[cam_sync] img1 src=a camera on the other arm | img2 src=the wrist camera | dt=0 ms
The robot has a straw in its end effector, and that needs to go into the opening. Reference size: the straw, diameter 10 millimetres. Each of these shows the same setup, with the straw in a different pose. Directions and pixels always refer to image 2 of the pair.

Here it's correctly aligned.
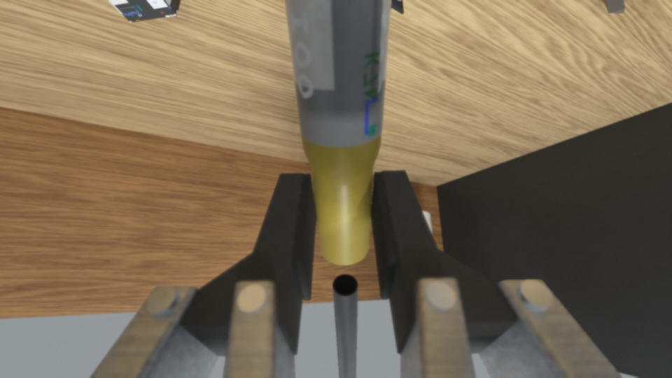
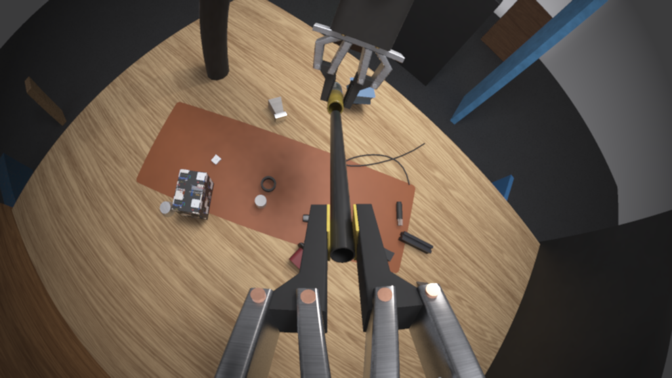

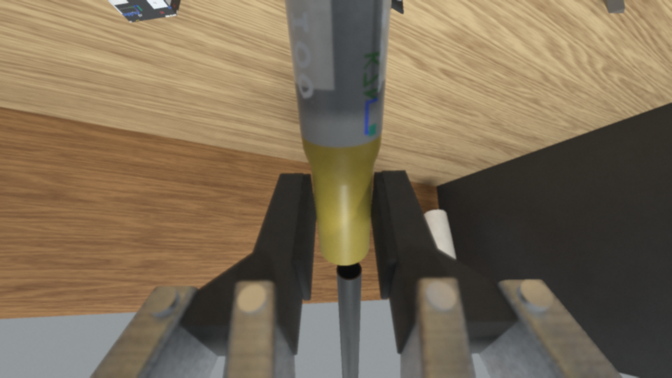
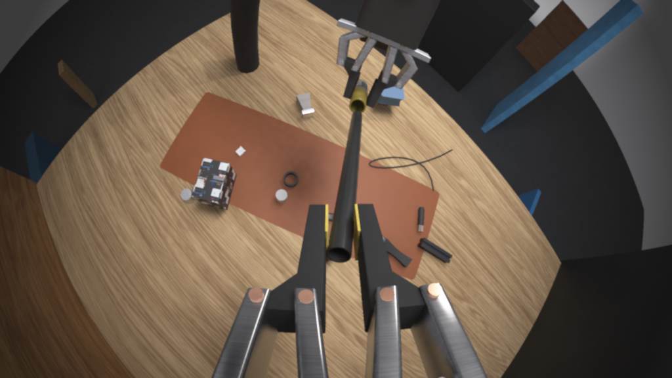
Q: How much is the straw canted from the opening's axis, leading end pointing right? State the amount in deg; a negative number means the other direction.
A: 0

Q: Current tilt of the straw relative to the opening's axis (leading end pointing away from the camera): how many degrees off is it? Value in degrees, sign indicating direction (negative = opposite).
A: 0

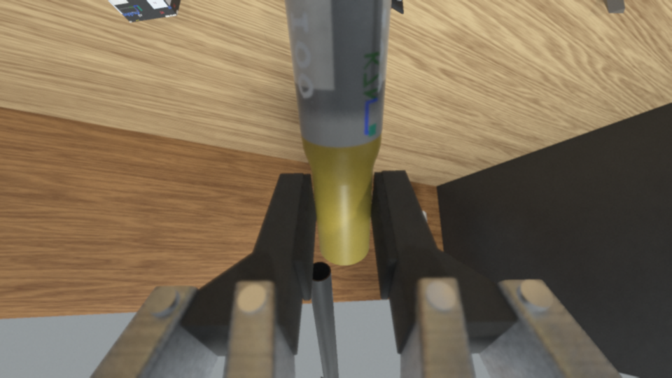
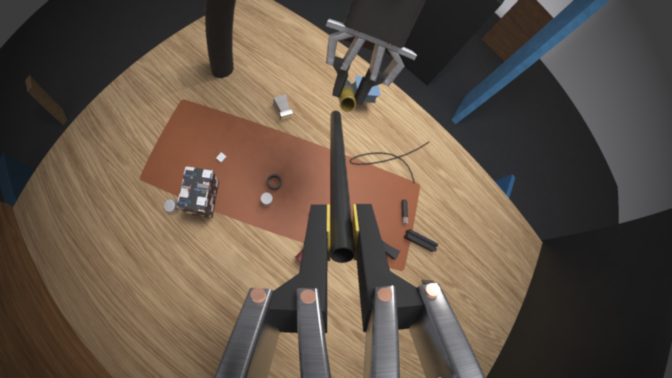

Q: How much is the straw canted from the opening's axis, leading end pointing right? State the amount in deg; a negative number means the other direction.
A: 0

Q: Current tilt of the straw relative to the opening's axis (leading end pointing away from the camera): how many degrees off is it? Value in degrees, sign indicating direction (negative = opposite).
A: 0

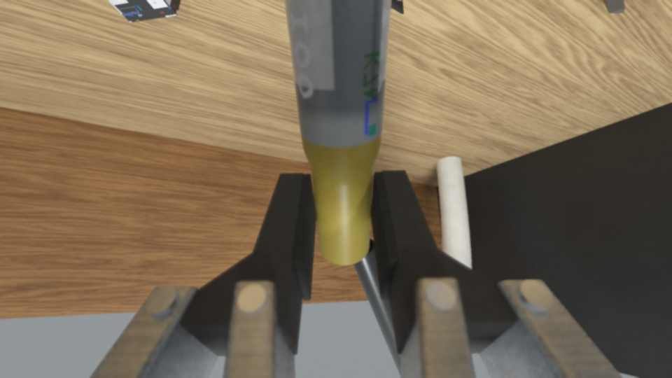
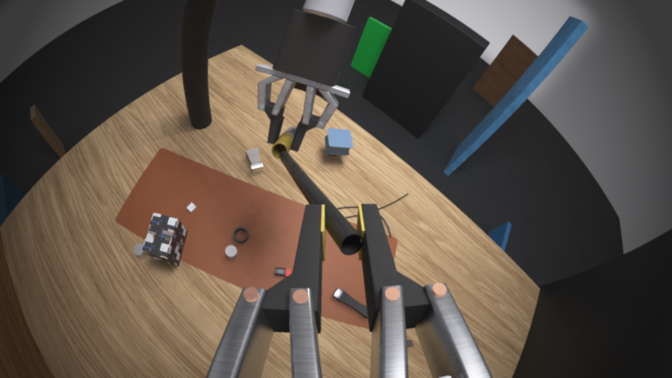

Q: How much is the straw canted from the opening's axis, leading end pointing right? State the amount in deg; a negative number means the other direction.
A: -19

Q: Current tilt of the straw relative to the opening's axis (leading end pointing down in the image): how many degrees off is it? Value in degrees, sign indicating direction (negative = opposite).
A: 2

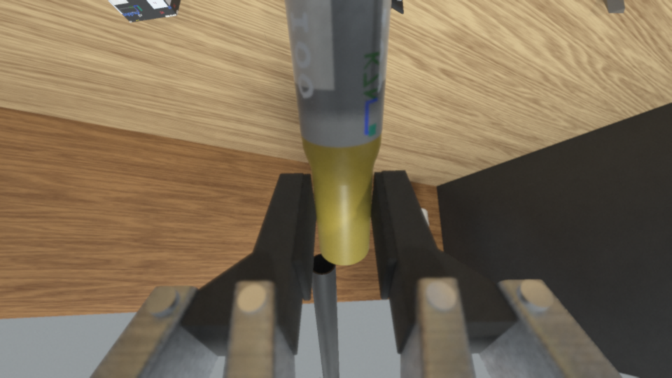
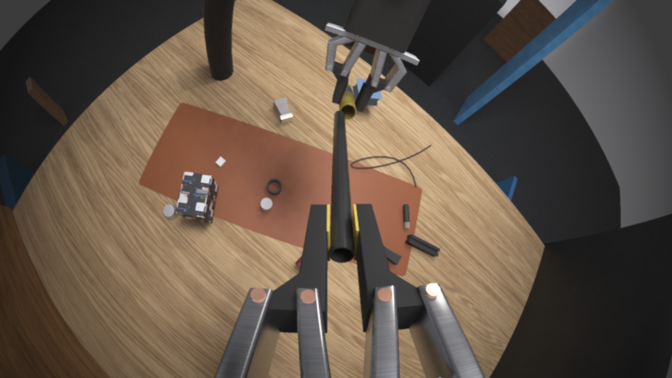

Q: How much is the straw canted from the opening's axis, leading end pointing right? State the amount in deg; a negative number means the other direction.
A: 1

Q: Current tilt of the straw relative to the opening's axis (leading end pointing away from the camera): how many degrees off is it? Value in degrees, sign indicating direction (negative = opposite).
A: 0
